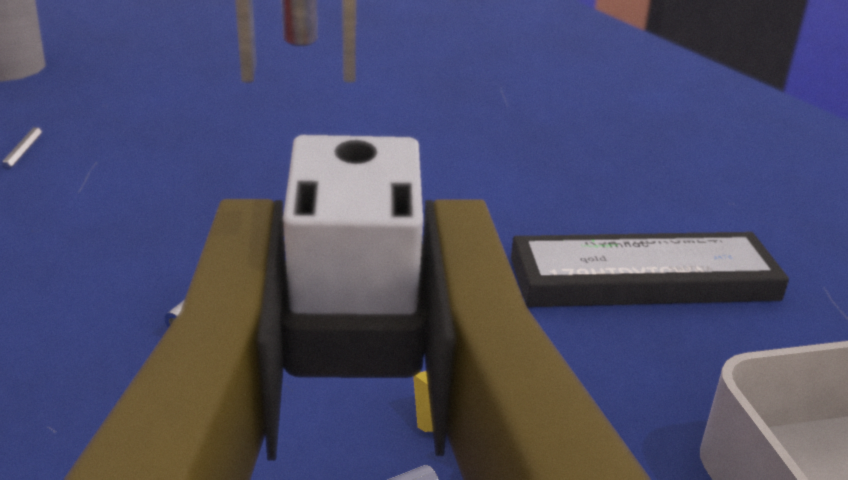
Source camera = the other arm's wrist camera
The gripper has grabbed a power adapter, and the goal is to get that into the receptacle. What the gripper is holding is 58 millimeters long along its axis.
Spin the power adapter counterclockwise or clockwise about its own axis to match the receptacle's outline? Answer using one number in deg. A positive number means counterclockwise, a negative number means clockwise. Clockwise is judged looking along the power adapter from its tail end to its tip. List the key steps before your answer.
Across its tip, its midline runs from [246, 58] to [353, 58]
Matched to the receptacle, that would run from [246, 56] to [353, 59]
So it's rolled about 4° counterclockwise
So: -4
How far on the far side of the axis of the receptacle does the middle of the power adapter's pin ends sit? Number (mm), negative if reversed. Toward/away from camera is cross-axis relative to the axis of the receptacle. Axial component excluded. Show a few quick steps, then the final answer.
Tip at [299, 58], receptacle at [354, 176]
Gap along the axis ≈ 13.7 mm
Pushed straight in, it lands at [303, 143]
Its miss has a component of 32.8 px to the far side
Scale that way ≈ 4.09 px/mm
Offset = 32.8 / 4.09 = 8.0 mm
So: +8.0
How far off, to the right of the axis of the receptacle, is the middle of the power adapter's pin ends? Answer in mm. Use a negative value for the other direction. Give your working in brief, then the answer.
Tip at [299, 58], receptacle at [354, 176]
Gap along the axis ≈ 13.7 mm
Pushed straight in, it lands at [303, 143]
Its miss has a component of 50.4 px left
Scale that way ≈ 7.14 px/mm
Offset = 50.4 / 7.14 = 7.1 mm
So: -7.1
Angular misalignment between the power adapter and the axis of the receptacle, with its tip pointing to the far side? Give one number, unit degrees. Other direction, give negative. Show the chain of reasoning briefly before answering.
If it were straight, the power adapter would be seen about 61° from end-on
It's seen about 67° from end-on
Its tail end leans 67 - 61 = 6° to the far side, so its tip points to the near side
So: -6
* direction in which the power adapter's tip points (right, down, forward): [-0.05, 0.83, 0.56]
